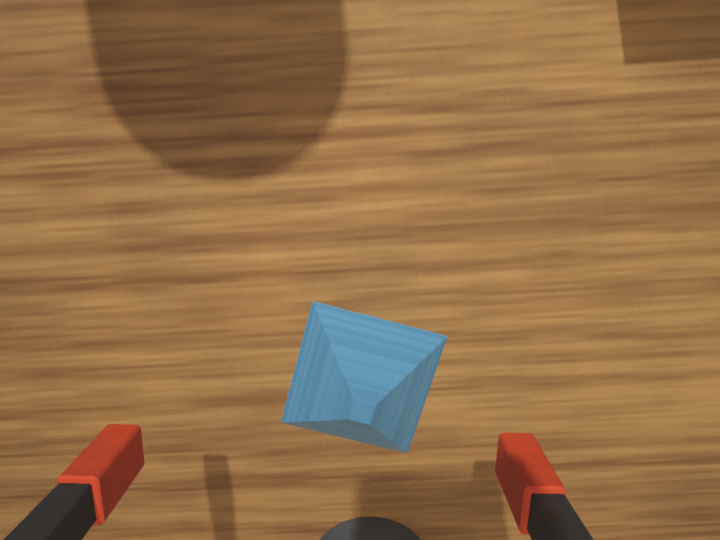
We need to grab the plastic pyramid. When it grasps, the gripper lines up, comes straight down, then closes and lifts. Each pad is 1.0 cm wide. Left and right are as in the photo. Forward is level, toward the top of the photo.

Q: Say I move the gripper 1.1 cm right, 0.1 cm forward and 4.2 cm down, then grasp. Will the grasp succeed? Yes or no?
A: No

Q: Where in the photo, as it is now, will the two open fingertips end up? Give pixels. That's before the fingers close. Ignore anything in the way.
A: (229, 371) and (496, 377)
